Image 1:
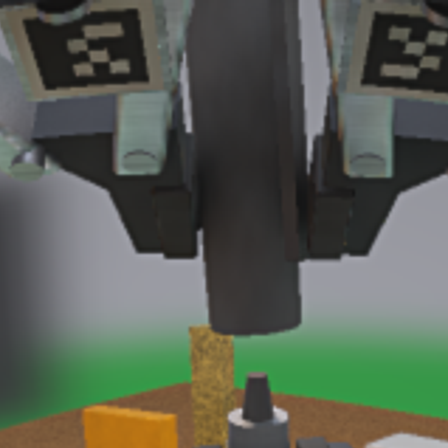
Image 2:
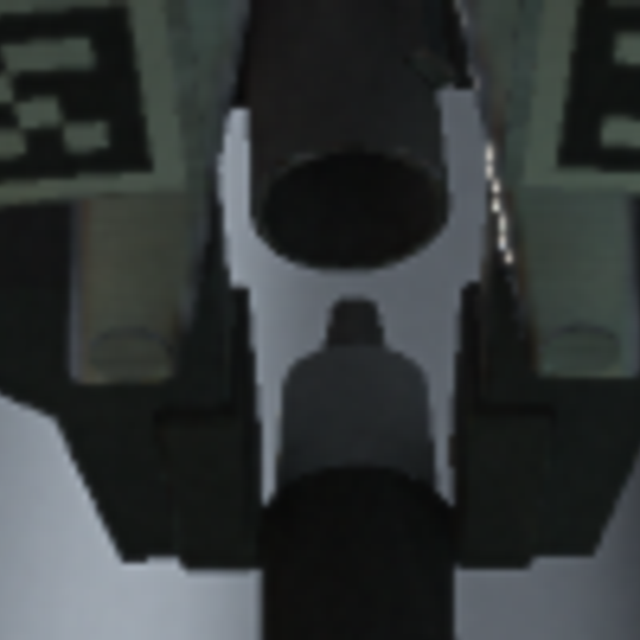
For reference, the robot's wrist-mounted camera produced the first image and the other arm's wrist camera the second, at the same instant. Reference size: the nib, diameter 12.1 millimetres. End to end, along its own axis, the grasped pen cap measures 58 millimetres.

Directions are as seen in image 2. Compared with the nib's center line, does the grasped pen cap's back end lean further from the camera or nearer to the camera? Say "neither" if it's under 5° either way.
neither

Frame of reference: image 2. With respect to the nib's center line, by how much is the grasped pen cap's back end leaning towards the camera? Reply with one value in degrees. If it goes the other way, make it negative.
-2

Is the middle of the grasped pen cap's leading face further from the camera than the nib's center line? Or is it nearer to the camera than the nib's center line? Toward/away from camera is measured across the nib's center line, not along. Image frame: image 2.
Nearer

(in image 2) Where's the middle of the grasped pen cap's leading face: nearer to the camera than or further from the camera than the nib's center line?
Nearer

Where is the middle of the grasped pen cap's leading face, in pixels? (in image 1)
[255, 325]

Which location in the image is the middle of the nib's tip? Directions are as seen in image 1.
[257, 374]

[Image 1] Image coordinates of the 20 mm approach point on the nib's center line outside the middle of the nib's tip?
[254, 264]

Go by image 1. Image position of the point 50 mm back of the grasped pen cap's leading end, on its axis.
[235, 36]

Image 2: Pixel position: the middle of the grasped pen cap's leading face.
[350, 211]

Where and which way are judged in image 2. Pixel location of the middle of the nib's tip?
[354, 310]

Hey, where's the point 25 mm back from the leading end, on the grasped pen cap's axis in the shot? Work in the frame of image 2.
[338, 29]

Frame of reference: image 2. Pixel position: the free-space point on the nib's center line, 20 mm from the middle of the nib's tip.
[353, 141]

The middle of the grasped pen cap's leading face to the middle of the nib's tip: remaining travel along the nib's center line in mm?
9.5 mm

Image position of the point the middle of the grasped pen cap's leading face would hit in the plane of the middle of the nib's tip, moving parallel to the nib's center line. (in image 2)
[350, 295]

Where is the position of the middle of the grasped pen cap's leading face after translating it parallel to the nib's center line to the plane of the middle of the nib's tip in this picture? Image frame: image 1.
[257, 377]

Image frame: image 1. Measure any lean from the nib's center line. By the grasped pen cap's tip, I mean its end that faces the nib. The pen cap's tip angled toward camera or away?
toward

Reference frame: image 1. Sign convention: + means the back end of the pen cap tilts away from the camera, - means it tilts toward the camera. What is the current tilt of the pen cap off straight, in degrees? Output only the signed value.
+2
